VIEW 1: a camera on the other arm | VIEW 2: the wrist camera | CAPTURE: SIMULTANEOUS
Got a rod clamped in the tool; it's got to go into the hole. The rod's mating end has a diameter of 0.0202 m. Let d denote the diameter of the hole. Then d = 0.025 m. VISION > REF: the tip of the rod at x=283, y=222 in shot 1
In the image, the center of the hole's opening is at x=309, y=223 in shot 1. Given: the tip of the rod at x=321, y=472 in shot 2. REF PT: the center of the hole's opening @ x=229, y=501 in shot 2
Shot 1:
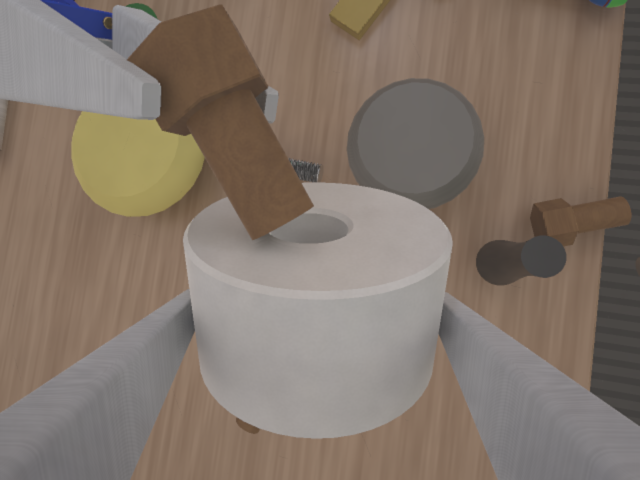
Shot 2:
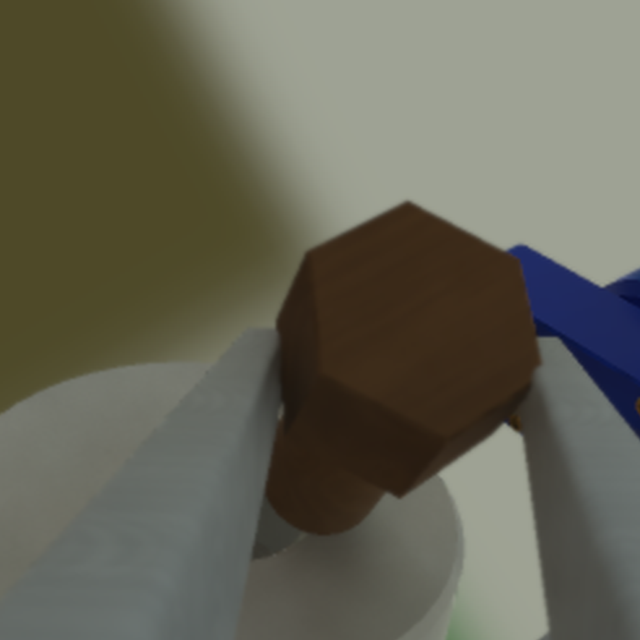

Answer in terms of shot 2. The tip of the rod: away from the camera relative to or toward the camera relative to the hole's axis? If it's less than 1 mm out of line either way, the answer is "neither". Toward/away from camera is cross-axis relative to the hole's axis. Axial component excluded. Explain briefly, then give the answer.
Shot 2: tip at x=321, y=472, hole at x=229, y=501
Shot 1: tip at x=283, y=222, hole at x=309, y=223
Let g be the gap along the axis, d the offset away from shot 2's camera, and s the offset to the right in shot 2
s ≈ 13.9 mm
In shot 2 it looks 6.1 mm out along the axis: 0.8 g + 0.6 d - 0.03 s = 6.1
In shot 1 it looks 0.3 mm out along the axis: 0.91 g - 0.28 d - 0.29 s = 0.3
Solving: g = 5.7 mm, d = 3.2 mm
Final answer: away

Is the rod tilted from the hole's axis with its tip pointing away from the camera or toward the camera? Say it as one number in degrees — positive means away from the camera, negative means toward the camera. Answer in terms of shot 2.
33

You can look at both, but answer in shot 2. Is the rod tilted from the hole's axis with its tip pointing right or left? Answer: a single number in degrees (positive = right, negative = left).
-8

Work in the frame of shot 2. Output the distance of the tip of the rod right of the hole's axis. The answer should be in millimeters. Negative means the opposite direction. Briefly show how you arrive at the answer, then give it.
Tip at x=321, y=472, hole at x=229, y=501
Gap along the axis ≈ 5.7 mm
Pushed straight in, it lands at x=316, y=501
Its miss has a component of 85.6 px right
Scale that way ≈ 6.18 px/mm
Offset = 85.6 / 6.18 = 13.9 mm
Final answer: 13.9

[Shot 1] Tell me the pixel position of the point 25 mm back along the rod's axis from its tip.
x=239, y=144

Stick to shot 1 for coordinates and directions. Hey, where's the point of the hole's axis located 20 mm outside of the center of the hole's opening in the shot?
x=309, y=162

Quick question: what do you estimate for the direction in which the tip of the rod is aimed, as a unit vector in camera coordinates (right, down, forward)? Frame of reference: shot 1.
[0.48, 0.87, 0.12]

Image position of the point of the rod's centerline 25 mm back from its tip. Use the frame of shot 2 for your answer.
x=362, y=410

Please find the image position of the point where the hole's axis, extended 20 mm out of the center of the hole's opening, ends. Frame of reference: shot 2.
x=246, y=393

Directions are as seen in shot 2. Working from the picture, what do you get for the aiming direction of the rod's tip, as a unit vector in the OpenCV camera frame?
[-0.30, 0.57, 0.76]

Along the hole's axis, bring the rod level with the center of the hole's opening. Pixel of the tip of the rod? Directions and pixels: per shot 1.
x=283, y=240
